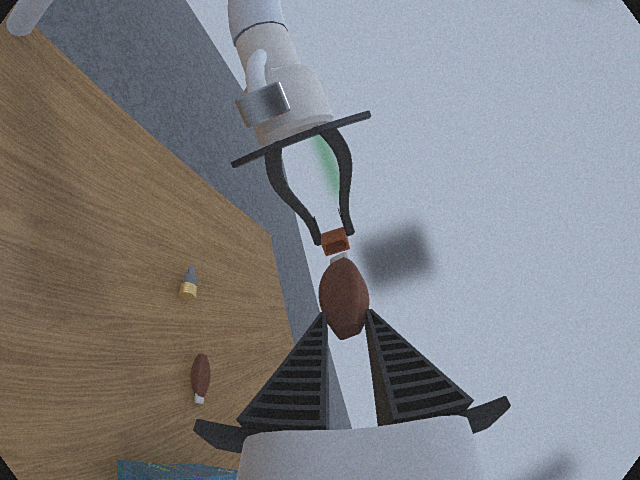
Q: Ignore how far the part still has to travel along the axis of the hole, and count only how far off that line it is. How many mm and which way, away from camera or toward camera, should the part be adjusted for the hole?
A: 1.5 mm toward the camera.
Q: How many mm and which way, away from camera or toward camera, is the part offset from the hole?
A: 1.5 mm away from the camera.
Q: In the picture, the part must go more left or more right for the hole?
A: More left
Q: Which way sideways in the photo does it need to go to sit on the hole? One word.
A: left
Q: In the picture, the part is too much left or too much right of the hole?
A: Too much right
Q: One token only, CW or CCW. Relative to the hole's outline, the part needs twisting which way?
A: CW
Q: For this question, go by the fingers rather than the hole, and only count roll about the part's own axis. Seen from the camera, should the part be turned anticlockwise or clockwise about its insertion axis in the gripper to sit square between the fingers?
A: Clockwise
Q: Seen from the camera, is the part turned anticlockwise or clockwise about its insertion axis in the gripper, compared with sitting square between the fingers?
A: Anticlockwise
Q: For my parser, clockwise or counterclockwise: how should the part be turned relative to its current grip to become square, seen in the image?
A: clockwise
